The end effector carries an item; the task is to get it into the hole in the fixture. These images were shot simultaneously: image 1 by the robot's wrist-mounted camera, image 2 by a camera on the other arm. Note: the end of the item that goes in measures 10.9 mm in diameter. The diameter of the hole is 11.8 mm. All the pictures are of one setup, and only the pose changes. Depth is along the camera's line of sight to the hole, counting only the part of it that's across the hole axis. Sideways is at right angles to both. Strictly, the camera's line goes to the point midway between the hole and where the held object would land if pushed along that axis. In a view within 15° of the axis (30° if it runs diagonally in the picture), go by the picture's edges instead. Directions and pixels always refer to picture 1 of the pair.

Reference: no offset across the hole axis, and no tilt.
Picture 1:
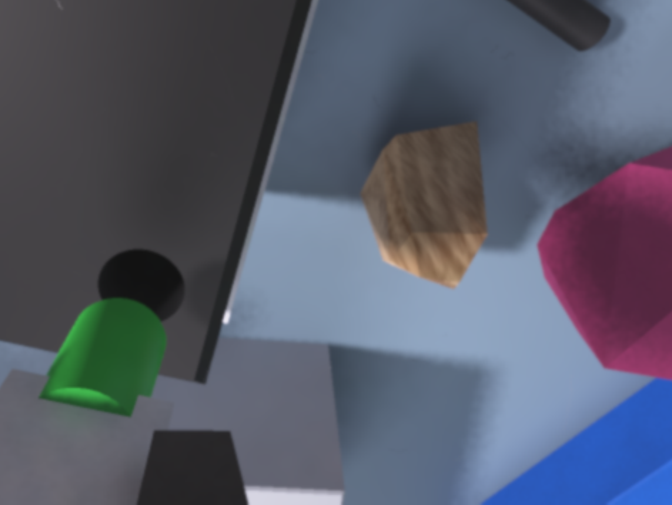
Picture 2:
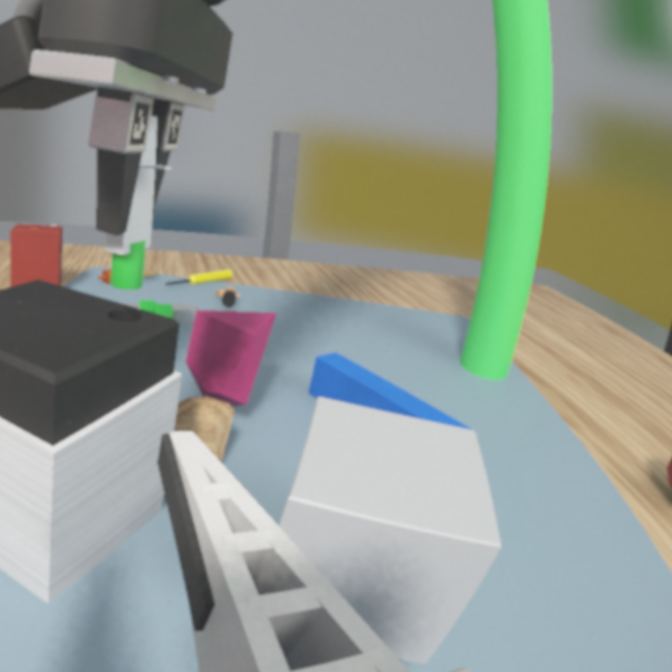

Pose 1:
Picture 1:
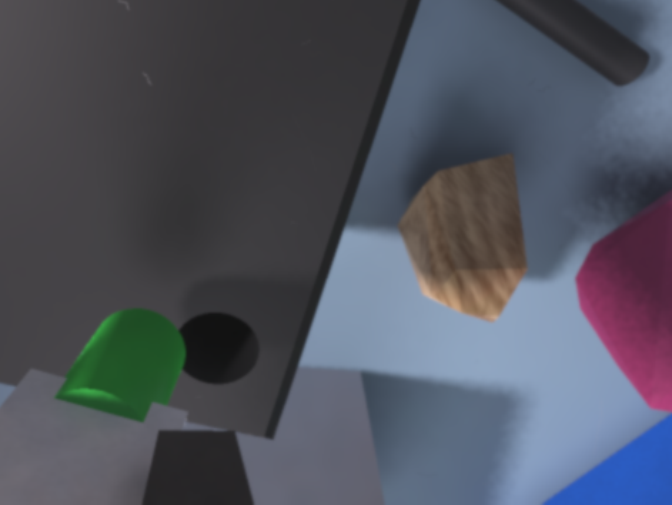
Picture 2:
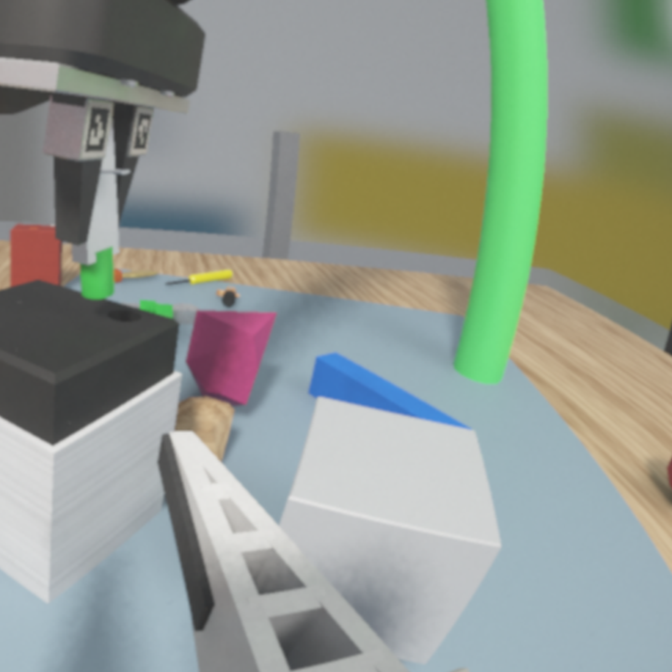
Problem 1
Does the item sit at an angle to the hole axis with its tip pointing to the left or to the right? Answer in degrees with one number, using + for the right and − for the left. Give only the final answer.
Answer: 5
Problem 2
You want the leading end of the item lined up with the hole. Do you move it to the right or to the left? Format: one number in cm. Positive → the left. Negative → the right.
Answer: -0.93
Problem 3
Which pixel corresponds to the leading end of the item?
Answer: [141, 347]
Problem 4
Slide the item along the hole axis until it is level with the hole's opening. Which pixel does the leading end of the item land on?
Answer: [156, 305]

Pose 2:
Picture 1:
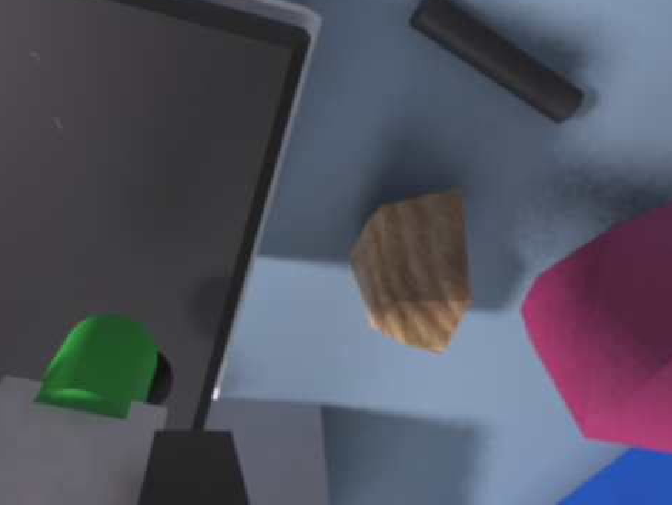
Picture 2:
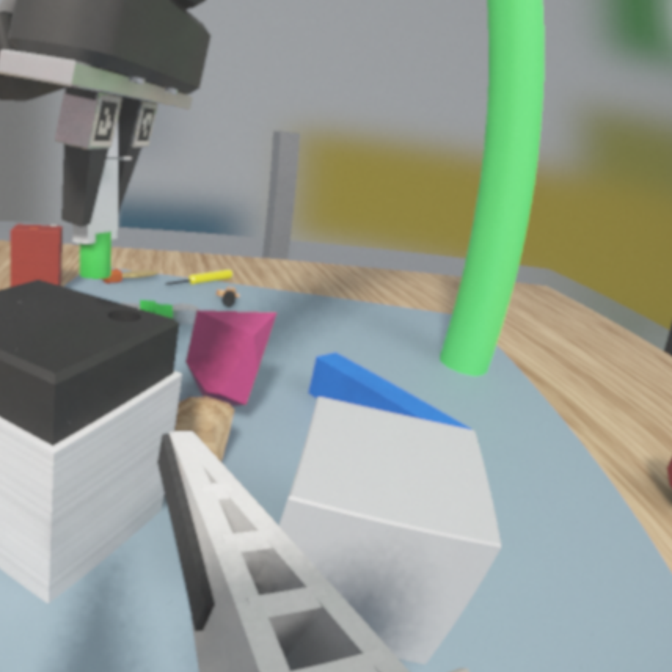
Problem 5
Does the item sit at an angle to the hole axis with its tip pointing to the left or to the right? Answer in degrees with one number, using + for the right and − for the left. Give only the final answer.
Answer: -1
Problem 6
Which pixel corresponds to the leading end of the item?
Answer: [111, 353]
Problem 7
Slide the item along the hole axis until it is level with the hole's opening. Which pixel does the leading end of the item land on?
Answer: [135, 303]

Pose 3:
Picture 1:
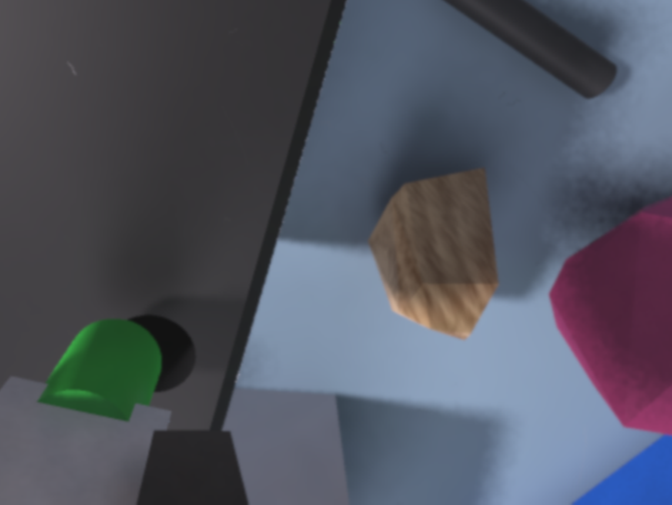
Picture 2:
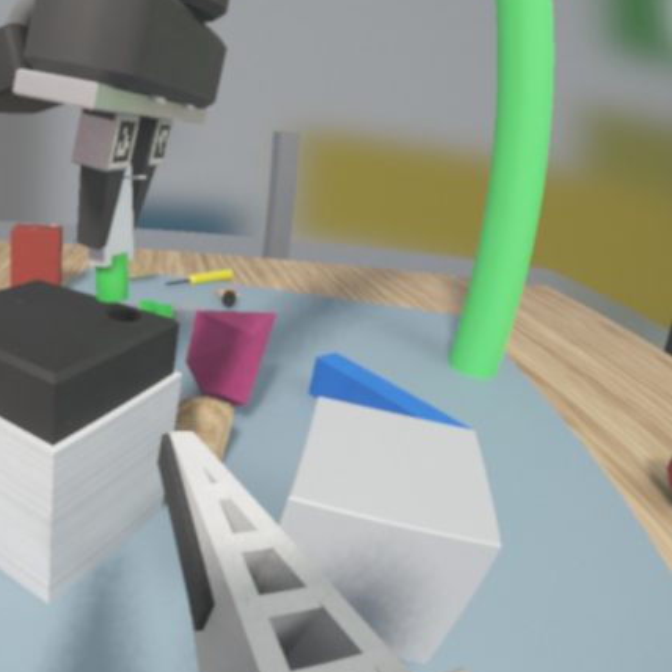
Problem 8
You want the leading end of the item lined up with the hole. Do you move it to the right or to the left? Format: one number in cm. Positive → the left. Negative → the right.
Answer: -0.38
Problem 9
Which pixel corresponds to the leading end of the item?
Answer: [116, 358]
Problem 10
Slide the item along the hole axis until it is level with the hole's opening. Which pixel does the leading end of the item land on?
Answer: [129, 329]

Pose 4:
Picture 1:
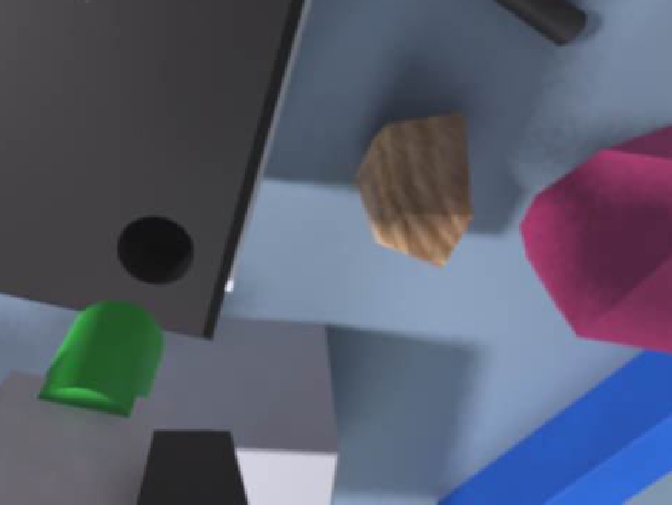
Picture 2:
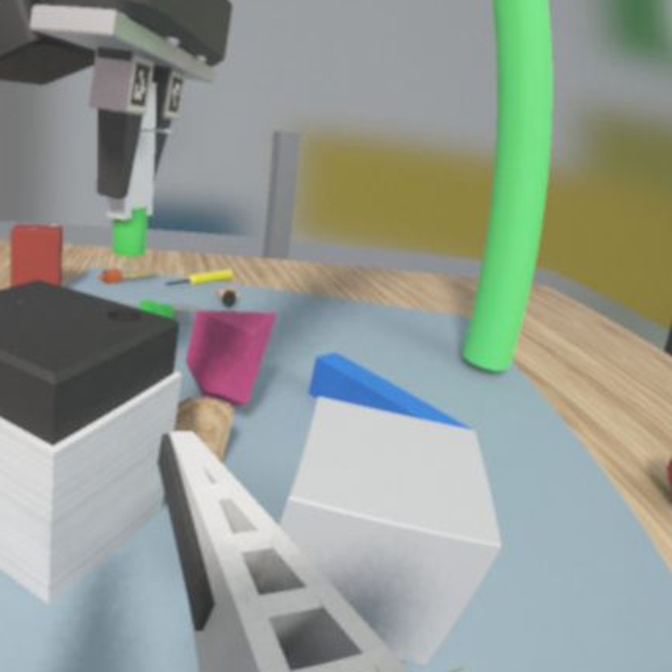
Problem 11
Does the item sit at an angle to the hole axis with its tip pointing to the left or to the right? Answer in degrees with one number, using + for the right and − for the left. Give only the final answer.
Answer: 0
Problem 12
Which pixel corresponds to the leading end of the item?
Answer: [118, 338]
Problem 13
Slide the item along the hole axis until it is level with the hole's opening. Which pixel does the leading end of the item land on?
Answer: [155, 251]
